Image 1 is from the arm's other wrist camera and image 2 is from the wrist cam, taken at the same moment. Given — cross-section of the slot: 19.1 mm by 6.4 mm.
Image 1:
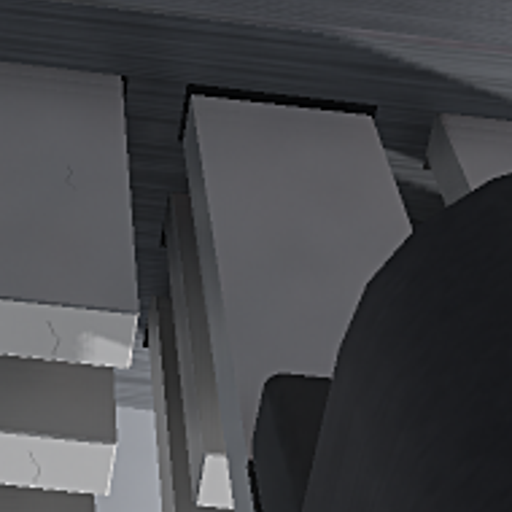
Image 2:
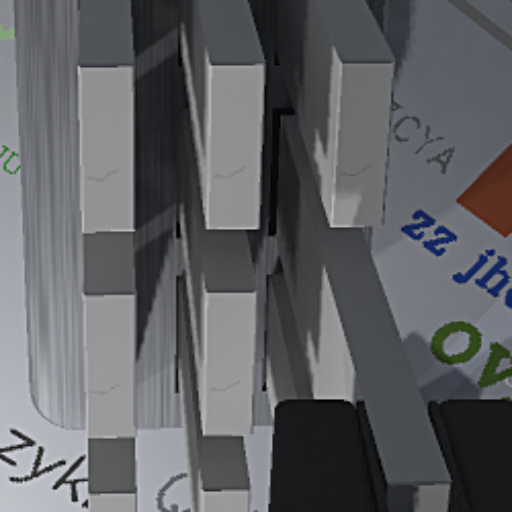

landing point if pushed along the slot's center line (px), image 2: [296, 171]
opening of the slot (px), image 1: [277, 123]
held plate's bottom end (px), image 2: [298, 176]
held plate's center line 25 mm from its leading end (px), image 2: [328, 281]
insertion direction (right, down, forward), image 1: [0.01, -0.36, 0.93]
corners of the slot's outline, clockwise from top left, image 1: [187, 83], [377, 105], [365, 162], [177, 140]
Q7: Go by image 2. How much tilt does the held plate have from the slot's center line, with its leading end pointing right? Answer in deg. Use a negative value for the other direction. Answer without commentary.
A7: 0
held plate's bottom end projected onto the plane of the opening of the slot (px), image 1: [275, 121]
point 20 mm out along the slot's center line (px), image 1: [302, 224]
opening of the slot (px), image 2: [294, 172]
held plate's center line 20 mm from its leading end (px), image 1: [302, 230]
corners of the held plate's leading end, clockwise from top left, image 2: [280, 114], [321, 114], [315, 236], [275, 236]
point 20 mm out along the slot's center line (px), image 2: [317, 253]
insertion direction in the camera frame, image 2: [-0.04, -0.38, 0.92]
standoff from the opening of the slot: 2 mm
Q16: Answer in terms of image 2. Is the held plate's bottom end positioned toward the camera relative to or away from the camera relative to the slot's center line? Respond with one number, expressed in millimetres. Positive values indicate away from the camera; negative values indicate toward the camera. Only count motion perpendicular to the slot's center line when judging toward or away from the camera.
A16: 0
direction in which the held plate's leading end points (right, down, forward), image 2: [-0.04, -0.38, 0.92]
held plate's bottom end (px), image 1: [276, 128]
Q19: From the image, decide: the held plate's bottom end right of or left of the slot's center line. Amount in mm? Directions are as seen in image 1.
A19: 0 mm
